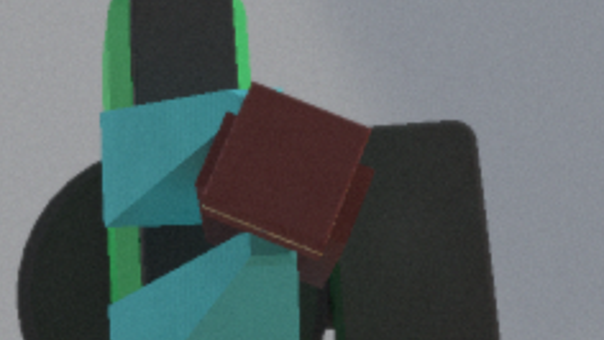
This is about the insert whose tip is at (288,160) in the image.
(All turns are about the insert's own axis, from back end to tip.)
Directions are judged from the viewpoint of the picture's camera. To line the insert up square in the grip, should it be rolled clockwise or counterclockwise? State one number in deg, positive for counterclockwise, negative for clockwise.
26.7
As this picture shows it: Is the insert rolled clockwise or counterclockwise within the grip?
clockwise
